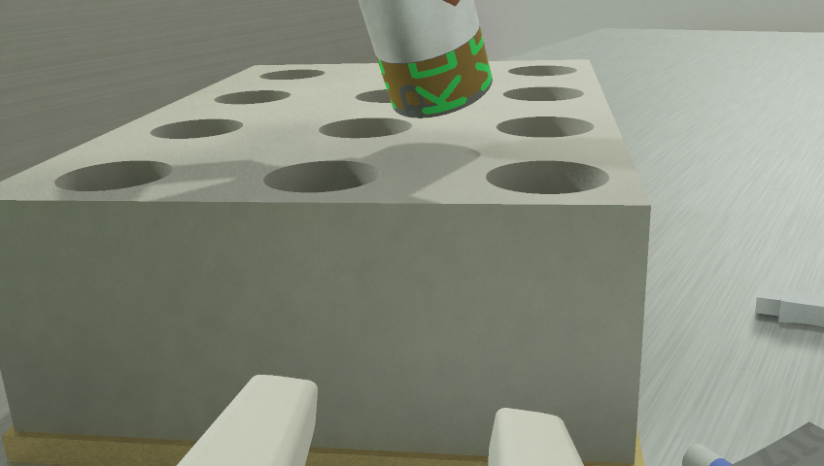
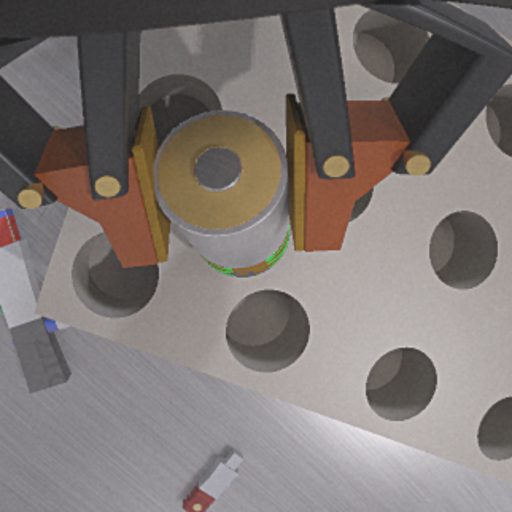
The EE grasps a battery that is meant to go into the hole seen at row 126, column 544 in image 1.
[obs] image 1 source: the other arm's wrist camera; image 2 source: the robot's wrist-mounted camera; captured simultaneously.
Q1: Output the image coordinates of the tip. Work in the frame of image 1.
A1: (442,92)
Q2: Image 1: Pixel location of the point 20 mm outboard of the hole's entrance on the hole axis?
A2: (546,52)
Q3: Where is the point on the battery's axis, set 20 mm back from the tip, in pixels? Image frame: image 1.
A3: (421,17)
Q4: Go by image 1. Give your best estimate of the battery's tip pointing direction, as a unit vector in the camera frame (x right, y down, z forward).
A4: [0.27, 0.78, 0.56]
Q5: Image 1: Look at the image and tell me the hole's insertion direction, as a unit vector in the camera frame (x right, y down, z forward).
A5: [0.04, 0.94, 0.34]
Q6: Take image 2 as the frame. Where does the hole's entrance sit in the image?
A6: (268,331)
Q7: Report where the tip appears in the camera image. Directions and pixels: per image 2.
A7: (242,231)
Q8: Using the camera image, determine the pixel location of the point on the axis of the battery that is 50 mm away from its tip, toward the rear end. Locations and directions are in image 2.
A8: (218,170)
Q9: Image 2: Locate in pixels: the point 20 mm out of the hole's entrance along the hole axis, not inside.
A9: (279,348)
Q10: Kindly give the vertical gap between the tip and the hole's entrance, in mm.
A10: 13.5 mm
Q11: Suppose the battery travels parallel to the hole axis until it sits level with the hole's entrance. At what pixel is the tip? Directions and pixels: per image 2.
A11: (237,228)
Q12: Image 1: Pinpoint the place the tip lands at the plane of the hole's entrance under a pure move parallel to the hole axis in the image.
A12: (443,144)
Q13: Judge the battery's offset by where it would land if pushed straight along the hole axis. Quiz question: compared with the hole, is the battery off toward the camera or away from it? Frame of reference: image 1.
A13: Toward it
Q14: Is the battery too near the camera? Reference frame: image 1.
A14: Yes
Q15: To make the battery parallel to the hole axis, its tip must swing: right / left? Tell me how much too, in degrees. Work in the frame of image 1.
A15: left, 12 deg
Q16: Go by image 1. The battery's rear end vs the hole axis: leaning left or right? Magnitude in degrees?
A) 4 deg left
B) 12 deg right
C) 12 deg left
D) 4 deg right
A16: C
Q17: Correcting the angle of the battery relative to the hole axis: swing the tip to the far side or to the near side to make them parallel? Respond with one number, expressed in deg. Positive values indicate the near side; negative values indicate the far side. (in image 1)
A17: 17
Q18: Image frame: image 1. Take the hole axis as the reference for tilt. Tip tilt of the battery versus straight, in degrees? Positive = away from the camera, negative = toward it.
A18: +17°
